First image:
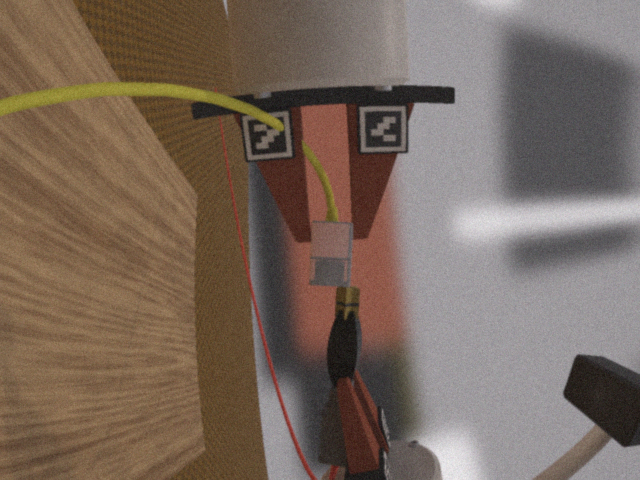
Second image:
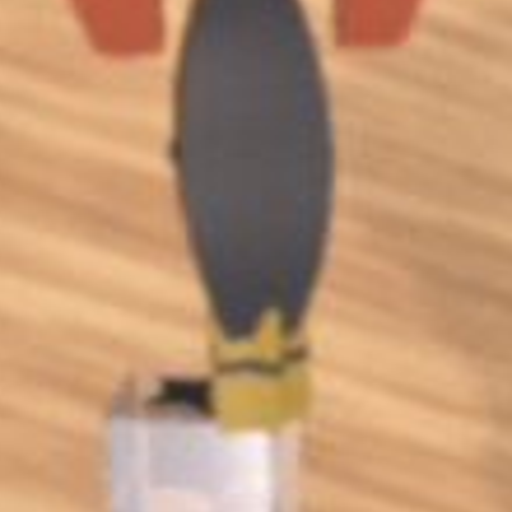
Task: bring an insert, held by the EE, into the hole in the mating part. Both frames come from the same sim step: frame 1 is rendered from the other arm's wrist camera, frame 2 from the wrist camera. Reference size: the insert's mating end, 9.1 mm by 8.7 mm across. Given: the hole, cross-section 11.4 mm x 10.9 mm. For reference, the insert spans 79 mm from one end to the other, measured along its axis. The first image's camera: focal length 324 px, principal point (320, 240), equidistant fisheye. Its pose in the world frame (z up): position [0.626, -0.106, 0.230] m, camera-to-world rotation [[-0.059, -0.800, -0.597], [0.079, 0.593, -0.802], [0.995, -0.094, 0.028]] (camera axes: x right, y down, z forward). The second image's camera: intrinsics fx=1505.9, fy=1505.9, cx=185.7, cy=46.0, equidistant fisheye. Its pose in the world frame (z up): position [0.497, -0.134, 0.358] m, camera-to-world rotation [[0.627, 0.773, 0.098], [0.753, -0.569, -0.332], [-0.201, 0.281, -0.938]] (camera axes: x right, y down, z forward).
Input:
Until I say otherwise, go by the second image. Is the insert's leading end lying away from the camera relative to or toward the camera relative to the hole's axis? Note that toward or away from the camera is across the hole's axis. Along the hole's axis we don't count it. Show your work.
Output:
The second image: tip at (258, 421), hole at (202, 391)
The first image: tip at (348, 286), hole at (328, 283)
Let g be the gap along the axis, d the offset away from the second image's camera, and s the offset to the right in the second image
s ≈ 5.1 mm
In the second image it looks -2.9 mm out along the axis: 0.93 g + 0.36 d - 0.01 s = -2.9
In the first image it looks 7.7 mm across the axis (right is positive): -0.99 d - 0.13 s = 7.7
Solving: g = 0.2 mm, d = -8.4 mm
Final answer: toward

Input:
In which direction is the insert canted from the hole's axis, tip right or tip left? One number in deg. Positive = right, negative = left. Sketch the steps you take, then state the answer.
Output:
Tip at (258, 421)
30 mm back along its center line: (248, 91)
If it were straight, that would be at (248, 91)
The difference has a component of 0.0 px left
At about 11.81 px/mm, that's 0.0 / 11.81 = 0.0 mm
Its tail end leans asin(0.0 / 30) = 0° that way
Final answer: 0

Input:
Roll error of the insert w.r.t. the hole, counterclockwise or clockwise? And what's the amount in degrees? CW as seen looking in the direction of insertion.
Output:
counterclockwise, 16°

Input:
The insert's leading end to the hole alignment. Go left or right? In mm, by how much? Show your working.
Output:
Tip at (258, 421), hole at (202, 391)
Gap along the axis ≈ 0.2 mm
Pushed straight in, it lands at (258, 423)
Its miss has a component of 55.0 px right
Scale that way ≈ 10.87 px/mm
Offset = 55.0 / 10.87 = 5.1 mm
Final answer: left, 5.1 mm
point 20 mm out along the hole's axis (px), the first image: (326, 331)
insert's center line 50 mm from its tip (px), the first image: (340, 403)
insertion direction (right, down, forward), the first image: [0.05, -1.00, -0.01]
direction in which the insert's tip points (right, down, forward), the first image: [0.05, -1.00, -0.01]
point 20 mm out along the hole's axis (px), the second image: (194, 187)
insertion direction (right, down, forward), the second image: [0.04, 0.99, 0.14]
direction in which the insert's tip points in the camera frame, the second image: [0.04, 0.99, 0.14]
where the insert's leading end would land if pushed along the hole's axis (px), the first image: (348, 286)

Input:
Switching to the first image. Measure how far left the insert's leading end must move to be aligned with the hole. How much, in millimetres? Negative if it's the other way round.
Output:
7.8
